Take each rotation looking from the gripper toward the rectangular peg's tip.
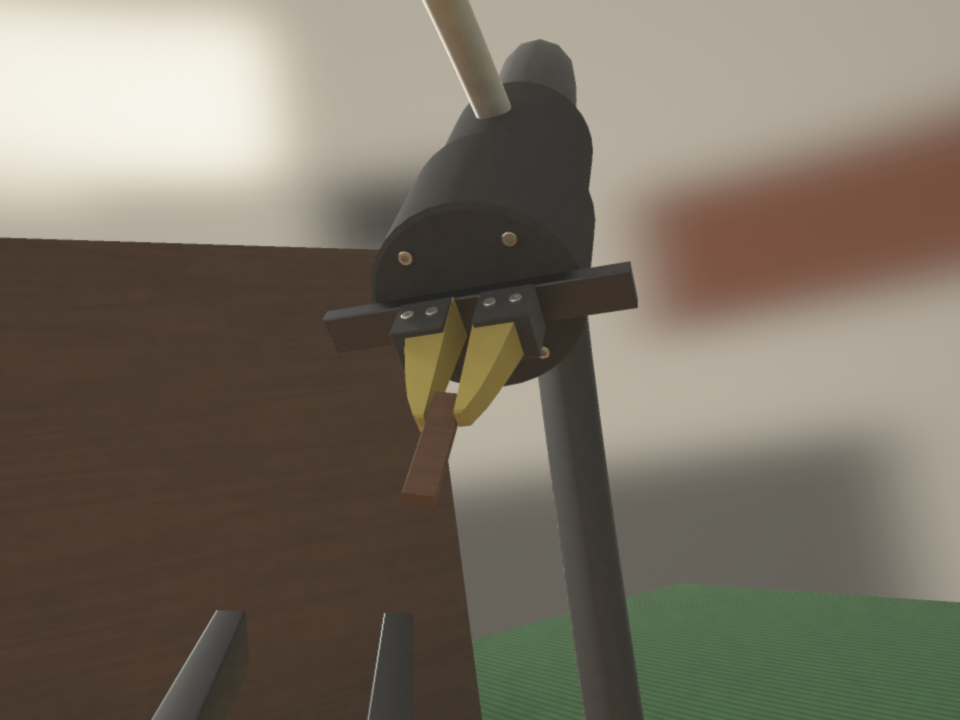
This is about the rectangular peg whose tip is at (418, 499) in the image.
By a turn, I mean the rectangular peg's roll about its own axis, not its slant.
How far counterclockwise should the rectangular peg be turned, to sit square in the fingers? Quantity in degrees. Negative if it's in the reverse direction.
-16
